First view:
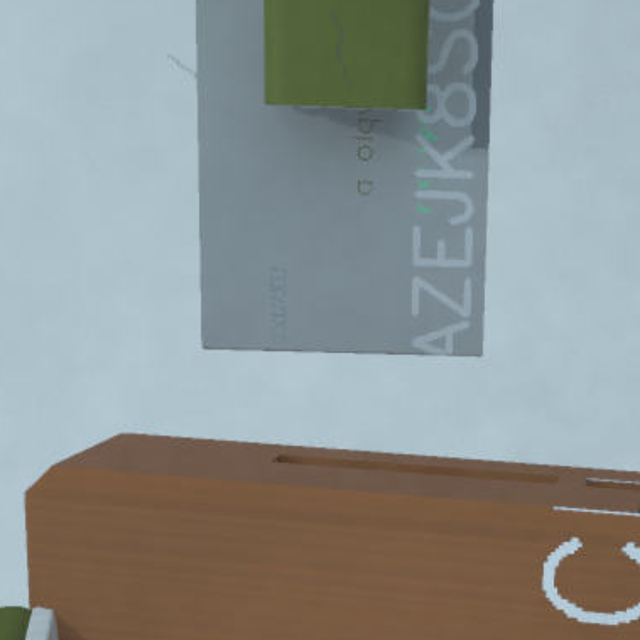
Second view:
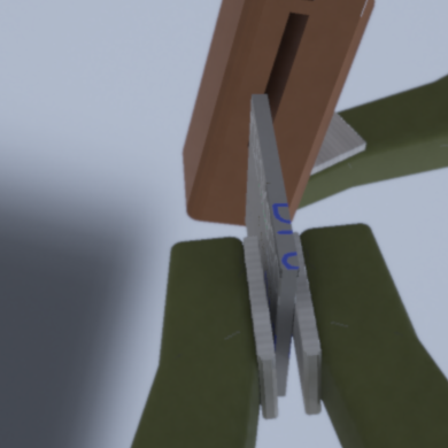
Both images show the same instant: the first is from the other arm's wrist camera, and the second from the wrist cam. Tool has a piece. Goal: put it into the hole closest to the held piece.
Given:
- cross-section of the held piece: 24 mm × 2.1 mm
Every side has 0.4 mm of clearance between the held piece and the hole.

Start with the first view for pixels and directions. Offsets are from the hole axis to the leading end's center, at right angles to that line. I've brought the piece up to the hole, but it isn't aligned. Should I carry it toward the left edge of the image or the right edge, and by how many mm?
The right edge, 6.2 mm
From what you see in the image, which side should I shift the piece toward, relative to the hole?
The right
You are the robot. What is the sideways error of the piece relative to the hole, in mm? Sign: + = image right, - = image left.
-6.2 mm
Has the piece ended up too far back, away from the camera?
Yes
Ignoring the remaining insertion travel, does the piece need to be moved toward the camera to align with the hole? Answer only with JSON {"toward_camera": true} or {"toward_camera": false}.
{"toward_camera": true}
